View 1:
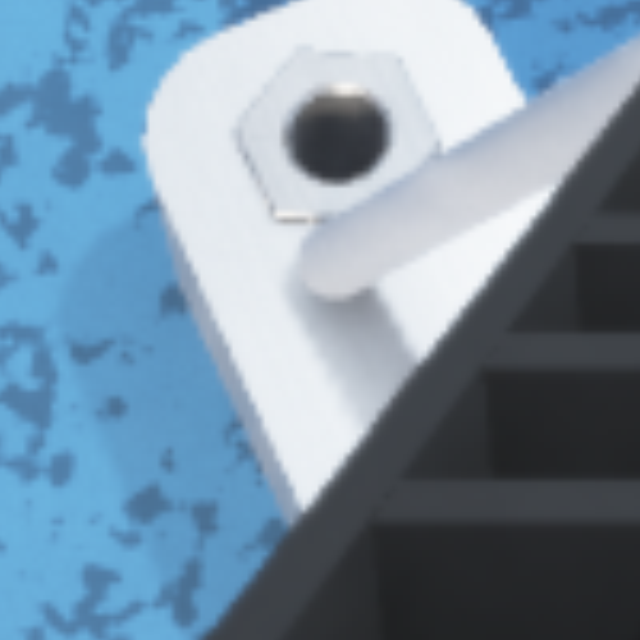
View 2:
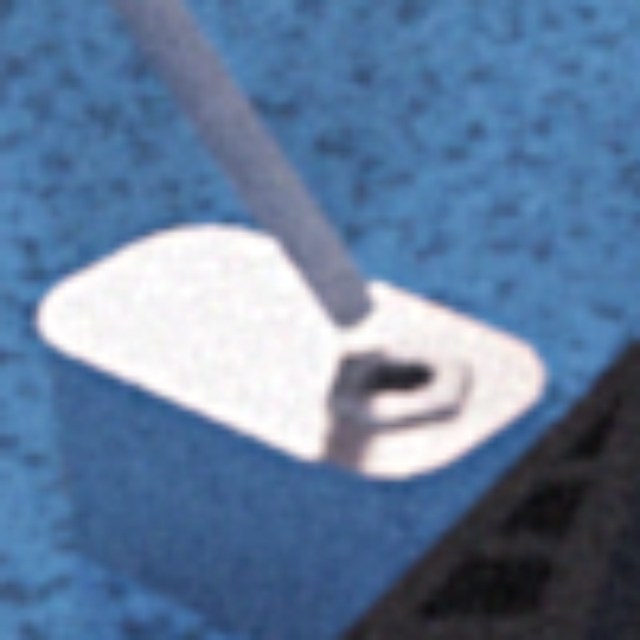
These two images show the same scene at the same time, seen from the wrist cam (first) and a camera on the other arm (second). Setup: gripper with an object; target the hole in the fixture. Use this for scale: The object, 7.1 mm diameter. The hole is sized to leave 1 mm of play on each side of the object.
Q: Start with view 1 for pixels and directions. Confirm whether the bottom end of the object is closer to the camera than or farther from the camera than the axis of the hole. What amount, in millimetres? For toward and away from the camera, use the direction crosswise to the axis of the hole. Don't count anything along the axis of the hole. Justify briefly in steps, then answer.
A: View 1: tip at [333, 260], hole at [338, 133]
View 2: tip at [355, 315], hole at [397, 375]
Let g be the gap along the axis, d the offset away from view 1's camera, and s the offset to the right in view 1
s ≈ -1.2 mm
In view 1 it looks -11.7 mm out along the axis: 0.34 g + 0.94 d + 0.01 s = -11.7
In view 2 it looks 7.9 mm out along the axis: 0.85 g - 0.47 d - 0.25 s = 7.9
Solving: g = 1.7 mm, d = -13.1 mm
So: 13.1 mm closer

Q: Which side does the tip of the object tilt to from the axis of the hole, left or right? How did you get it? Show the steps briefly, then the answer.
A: Tip at [333, 260]
50 mm back along its center line: [596, 112]
If it were straight, that would be at [318, 62]
The difference has a component of 275.4 px right
At about 13.12 px/mm, that's 275.4 / 13.12 = 21.0 mm
Its rear end leans asin(21.0 / 50) = 25° that way, so its tip points left
So: Left

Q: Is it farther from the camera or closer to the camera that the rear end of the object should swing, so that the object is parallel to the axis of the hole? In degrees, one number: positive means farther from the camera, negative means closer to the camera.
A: 6
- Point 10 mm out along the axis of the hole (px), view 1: [335, 96]
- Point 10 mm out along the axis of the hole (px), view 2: [394, 306]
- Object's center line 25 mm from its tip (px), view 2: [259, 173]
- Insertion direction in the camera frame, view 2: [-0.06, 0.85, 0.52]
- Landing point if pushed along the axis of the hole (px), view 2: [355, 326]
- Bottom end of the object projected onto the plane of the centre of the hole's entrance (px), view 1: [334, 266]
